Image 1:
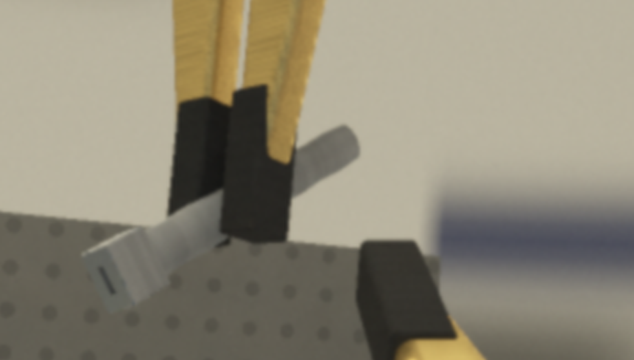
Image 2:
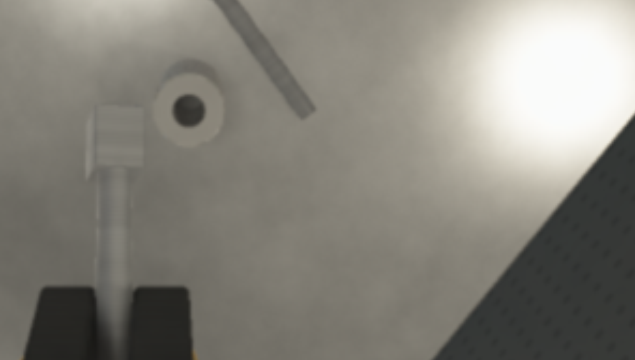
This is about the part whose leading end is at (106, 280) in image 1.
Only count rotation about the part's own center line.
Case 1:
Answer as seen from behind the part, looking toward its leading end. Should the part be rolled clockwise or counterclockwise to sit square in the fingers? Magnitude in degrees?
11° counterclockwise

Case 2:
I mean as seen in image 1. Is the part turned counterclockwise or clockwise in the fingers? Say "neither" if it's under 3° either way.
Counterclockwise

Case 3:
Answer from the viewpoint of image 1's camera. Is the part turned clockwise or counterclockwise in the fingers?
Counterclockwise
